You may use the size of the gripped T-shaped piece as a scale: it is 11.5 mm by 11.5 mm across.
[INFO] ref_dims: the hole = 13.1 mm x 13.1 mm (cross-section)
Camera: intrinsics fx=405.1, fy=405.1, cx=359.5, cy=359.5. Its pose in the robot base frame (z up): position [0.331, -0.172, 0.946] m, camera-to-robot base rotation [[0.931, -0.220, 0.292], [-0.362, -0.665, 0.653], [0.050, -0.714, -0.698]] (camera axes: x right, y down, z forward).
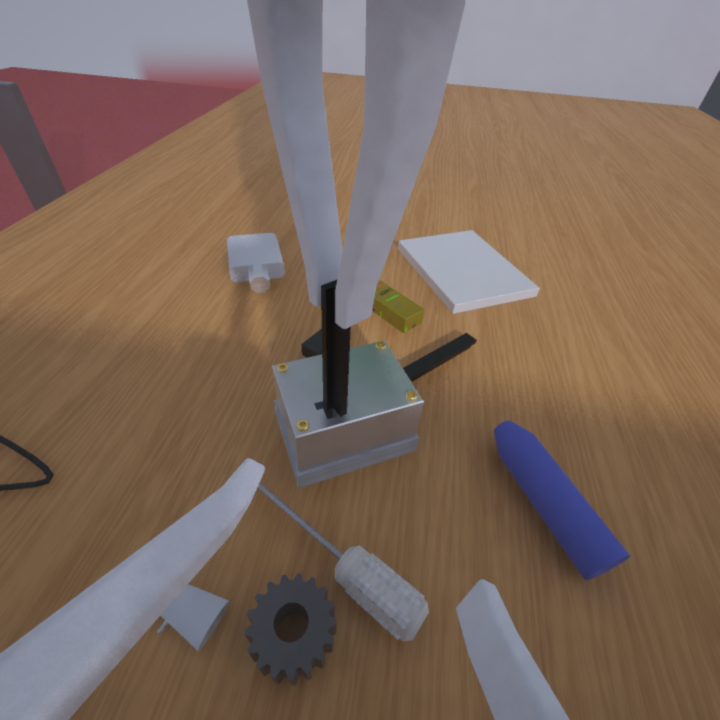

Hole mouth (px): (328, 408)
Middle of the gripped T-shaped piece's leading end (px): (337, 408)
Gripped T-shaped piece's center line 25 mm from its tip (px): (338, 377)
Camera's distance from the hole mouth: 22.7 cm
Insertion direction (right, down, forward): [-0.05, 0.71, 0.70]
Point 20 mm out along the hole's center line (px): (328, 384)
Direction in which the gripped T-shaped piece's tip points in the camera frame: [-0.05, 0.71, 0.70]
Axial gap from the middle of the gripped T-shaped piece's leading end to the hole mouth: 1.6 mm
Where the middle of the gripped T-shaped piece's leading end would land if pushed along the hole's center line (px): (337, 410)
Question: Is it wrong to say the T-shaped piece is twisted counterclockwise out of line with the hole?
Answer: No
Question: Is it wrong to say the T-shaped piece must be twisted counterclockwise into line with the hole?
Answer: Yes
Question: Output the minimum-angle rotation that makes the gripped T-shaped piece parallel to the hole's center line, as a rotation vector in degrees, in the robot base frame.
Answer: [0, 0, 0]
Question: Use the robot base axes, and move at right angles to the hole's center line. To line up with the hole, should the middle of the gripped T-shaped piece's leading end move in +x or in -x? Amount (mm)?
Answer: 4.4 mm -x
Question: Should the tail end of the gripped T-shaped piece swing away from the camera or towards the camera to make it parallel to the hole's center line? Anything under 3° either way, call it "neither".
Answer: neither
